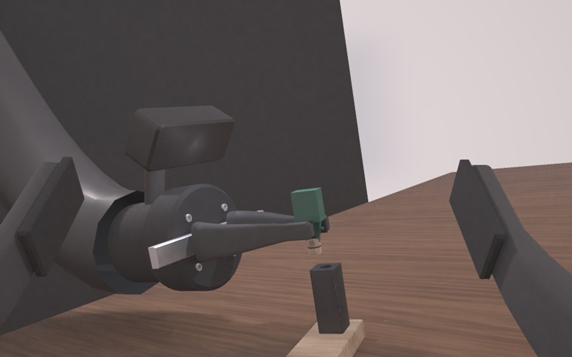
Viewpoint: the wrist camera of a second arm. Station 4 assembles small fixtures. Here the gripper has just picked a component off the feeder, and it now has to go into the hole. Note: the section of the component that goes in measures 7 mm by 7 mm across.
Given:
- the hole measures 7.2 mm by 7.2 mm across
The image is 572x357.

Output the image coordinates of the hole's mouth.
(325, 266)
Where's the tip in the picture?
(315, 253)
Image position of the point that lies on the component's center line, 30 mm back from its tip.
(307, 201)
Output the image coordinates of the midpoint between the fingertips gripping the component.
(320, 226)
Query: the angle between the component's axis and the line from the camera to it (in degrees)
77°
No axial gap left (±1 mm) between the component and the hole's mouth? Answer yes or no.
no
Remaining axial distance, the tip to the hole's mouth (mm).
8.2 mm
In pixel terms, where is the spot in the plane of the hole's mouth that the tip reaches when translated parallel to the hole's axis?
(317, 267)
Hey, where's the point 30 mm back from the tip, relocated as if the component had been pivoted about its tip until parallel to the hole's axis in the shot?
(307, 201)
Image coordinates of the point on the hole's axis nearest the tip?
(323, 252)
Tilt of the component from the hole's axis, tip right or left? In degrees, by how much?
0°
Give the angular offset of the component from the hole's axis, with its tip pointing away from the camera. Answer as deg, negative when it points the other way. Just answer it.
0
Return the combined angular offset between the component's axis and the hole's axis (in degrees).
0°
